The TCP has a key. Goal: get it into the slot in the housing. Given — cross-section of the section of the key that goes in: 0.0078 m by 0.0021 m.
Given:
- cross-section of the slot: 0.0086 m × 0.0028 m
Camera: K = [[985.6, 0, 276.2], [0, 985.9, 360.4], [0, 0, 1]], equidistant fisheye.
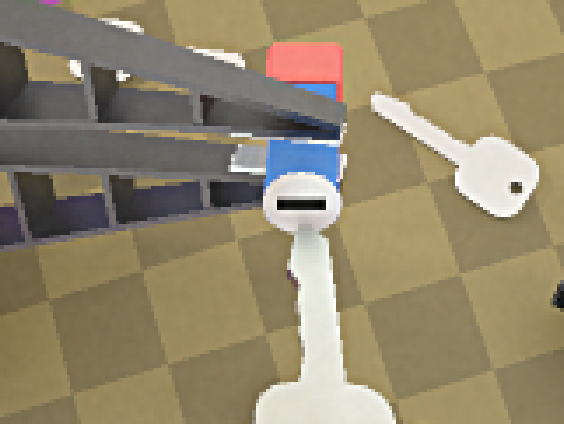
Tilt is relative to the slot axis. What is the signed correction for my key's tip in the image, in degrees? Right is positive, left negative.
6°

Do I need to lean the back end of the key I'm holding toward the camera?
Yes.

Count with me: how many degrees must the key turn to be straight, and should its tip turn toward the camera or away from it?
8 degrees, away from the camera.

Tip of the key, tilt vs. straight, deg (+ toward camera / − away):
8°

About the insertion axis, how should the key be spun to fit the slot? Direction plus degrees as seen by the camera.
CCW 11°

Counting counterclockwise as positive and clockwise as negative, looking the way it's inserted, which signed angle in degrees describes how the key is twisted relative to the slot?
-11°

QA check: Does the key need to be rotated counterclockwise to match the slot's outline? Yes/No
Yes

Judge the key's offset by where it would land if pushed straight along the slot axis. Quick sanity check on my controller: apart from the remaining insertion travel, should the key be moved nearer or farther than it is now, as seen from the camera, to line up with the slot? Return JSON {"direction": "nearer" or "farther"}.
{"direction": "nearer"}

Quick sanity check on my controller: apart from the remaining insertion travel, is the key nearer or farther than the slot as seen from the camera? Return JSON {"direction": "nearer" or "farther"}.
{"direction": "farther"}
